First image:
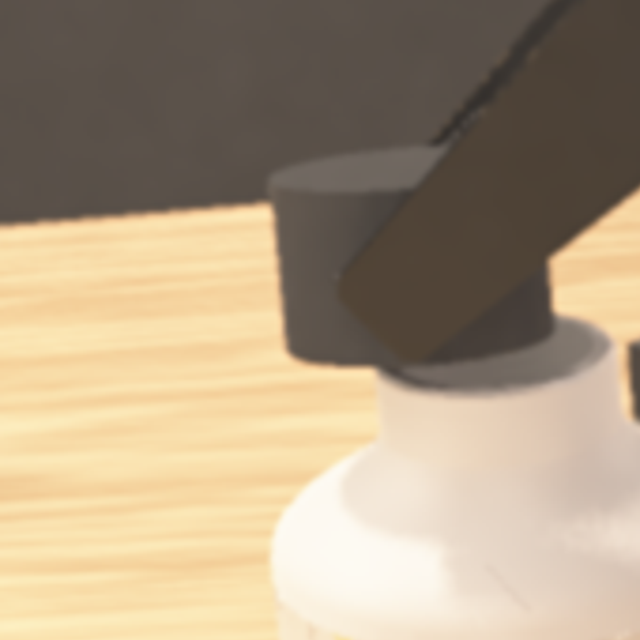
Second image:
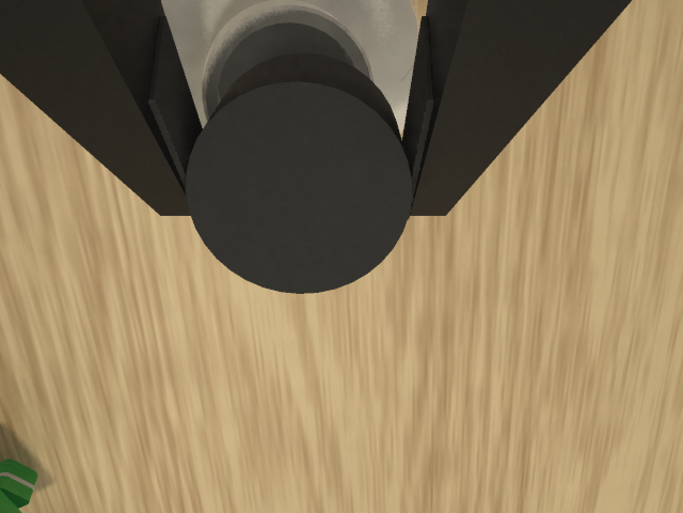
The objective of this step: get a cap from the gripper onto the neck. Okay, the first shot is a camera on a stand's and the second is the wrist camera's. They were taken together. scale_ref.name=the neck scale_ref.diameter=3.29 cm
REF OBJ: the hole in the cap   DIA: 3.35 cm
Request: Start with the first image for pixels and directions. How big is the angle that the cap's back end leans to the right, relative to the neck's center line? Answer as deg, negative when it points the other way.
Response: 0

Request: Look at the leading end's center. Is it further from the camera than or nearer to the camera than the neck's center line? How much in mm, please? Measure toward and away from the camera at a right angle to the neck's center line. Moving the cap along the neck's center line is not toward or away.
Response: Nearer, 1.7 mm

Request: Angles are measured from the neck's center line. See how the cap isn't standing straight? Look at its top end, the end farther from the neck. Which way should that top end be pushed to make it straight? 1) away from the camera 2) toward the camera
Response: 2

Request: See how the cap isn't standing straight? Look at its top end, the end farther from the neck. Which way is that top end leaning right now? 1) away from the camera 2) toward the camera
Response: 1

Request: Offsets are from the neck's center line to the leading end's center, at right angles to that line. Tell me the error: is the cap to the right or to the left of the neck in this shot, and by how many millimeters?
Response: To the left, 9.8 millimeters
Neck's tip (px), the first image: [494, 350]
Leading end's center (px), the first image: [420, 341]
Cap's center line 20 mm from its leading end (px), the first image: [407, 195]
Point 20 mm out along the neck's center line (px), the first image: [480, 210]
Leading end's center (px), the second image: [305, 150]
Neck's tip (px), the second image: [290, 97]
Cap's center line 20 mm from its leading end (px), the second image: [300, 187]
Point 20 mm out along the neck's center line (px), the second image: [301, 125]
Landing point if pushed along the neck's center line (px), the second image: [303, 145]
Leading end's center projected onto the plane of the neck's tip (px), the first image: [422, 361]
